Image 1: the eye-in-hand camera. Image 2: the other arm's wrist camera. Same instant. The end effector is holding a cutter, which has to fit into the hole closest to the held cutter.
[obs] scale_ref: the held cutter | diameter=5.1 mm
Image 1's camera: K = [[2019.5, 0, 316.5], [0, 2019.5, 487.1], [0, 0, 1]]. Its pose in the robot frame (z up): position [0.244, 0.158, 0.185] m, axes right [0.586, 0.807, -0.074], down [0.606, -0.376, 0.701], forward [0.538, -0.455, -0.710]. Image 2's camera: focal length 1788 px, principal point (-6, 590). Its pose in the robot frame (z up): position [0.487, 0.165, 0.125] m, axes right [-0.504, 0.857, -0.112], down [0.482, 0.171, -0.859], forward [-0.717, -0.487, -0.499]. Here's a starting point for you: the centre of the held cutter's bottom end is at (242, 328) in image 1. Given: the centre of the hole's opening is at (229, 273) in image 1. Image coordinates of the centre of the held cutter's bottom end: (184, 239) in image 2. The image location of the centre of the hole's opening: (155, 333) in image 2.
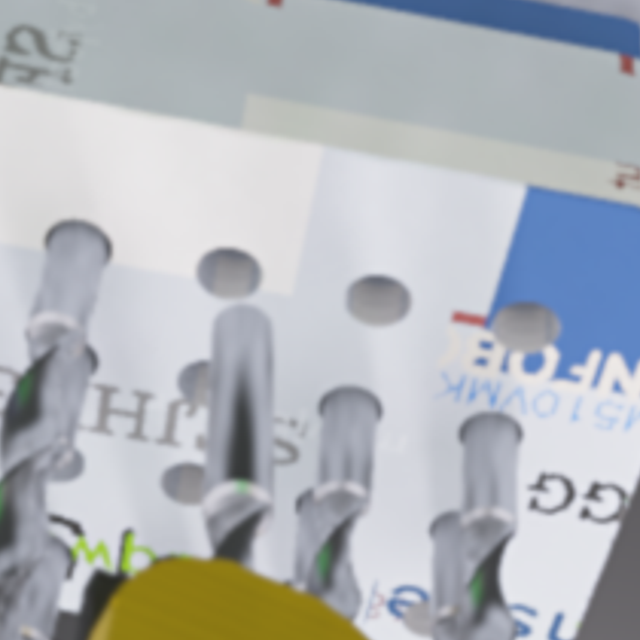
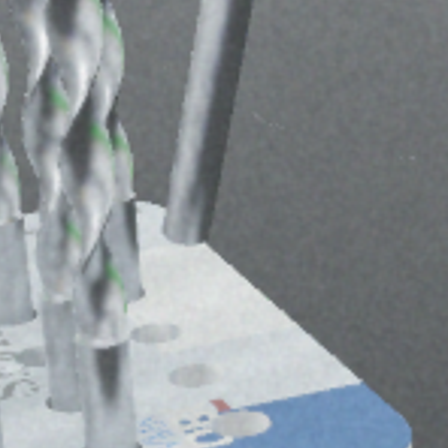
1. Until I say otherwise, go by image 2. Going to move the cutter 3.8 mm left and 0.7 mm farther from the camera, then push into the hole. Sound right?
No. Swing the cutter's rear end 13.3° left, pivoting on its leading end. Then make that move, and push it straight in.
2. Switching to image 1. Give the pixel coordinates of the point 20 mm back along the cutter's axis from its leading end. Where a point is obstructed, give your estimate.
(239, 457)
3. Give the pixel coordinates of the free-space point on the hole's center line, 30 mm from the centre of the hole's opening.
(187, 521)
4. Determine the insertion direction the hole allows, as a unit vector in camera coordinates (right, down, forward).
[0.07, -0.70, 0.71]
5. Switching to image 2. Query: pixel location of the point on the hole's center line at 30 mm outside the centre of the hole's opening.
(136, 61)
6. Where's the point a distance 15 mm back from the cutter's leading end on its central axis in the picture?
(209, 101)
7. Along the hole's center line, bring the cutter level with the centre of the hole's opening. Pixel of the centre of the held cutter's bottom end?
(190, 332)
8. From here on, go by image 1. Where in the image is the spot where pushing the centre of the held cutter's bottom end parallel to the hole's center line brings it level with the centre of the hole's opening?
(255, 247)
